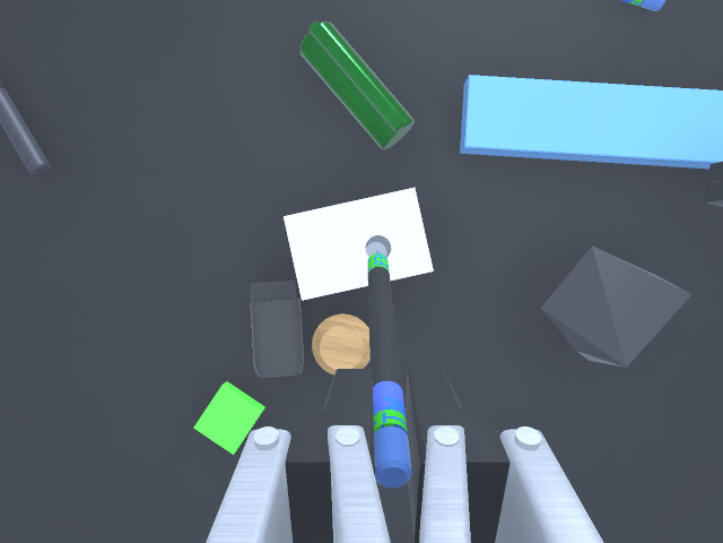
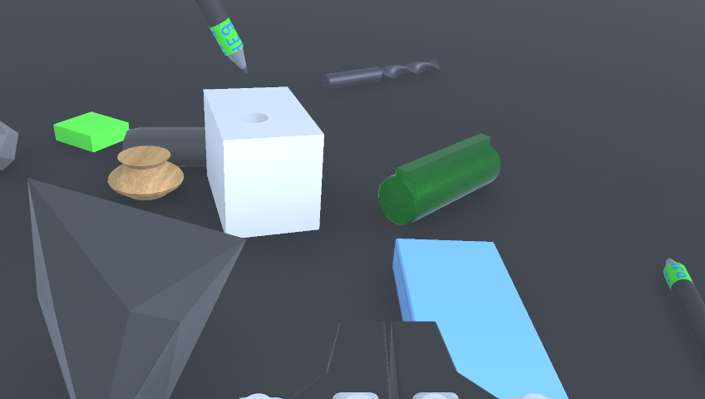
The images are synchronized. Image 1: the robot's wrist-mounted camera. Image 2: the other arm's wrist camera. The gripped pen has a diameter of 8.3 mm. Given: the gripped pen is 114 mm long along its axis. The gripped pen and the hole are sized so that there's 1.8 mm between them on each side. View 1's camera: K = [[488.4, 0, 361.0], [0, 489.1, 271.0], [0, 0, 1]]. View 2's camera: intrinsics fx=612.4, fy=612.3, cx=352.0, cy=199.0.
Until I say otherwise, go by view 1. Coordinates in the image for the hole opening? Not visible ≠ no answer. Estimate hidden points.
(378, 248)
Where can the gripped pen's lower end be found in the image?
(377, 252)
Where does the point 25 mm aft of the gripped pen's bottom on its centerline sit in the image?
(379, 279)
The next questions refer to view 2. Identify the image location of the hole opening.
(253, 117)
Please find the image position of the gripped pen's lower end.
(246, 73)
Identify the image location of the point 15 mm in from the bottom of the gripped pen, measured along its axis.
(228, 38)
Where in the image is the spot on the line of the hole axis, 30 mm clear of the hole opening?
(253, 44)
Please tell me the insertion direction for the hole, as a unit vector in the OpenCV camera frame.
[-0.07, 0.89, 0.46]
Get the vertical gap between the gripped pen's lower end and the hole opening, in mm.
18.3
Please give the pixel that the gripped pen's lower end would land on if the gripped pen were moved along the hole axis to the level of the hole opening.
(247, 116)
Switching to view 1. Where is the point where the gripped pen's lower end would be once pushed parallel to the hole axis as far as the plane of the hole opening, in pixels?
(375, 254)
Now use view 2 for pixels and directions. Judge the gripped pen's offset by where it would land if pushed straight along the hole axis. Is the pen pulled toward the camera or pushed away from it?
pushed
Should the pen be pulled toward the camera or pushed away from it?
pulled
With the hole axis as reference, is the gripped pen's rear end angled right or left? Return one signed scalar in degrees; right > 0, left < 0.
-28
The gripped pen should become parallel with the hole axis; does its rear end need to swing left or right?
Right
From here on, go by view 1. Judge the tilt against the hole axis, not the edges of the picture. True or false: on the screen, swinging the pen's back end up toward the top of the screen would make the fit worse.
False
